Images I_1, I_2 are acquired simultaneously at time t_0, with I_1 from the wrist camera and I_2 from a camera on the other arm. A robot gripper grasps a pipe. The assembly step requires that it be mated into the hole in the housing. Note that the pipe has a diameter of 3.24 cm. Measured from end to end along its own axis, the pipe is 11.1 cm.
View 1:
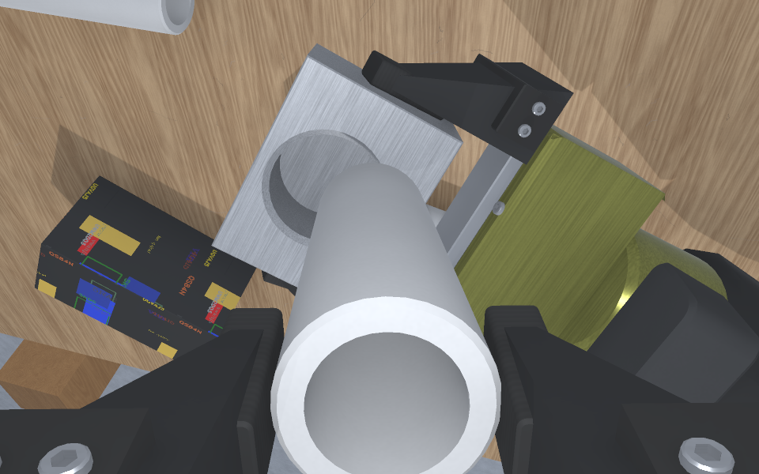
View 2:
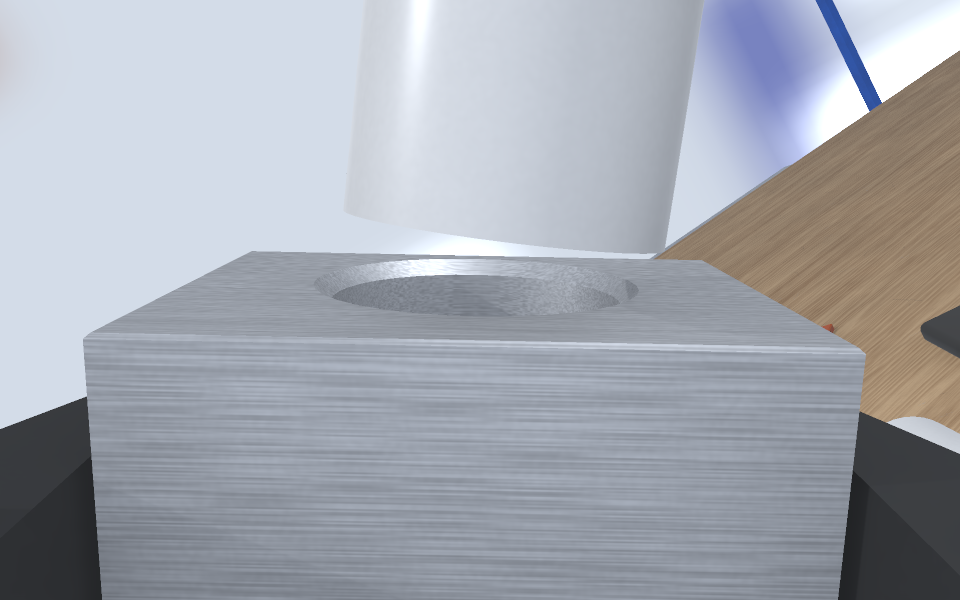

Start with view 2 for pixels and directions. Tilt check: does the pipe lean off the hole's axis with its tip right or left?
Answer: left
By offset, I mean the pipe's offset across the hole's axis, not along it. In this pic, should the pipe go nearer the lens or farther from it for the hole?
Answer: Farther
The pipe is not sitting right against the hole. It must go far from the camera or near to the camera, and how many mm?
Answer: Far from the camera, by 15 mm.
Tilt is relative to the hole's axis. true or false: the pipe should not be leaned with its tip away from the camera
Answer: false
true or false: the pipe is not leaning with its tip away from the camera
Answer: true
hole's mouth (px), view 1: (324, 191)
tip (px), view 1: (371, 215)
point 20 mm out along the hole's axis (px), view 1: (319, 213)
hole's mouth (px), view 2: (476, 282)
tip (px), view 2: (503, 228)
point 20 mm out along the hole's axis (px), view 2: (479, 113)
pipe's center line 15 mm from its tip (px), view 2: (523, 77)
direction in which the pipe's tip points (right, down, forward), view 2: [-0.12, 0.98, 0.16]
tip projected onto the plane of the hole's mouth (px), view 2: (501, 308)
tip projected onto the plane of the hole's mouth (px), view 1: (372, 206)
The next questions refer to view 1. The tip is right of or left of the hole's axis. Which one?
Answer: right
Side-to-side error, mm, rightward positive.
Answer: 15 mm
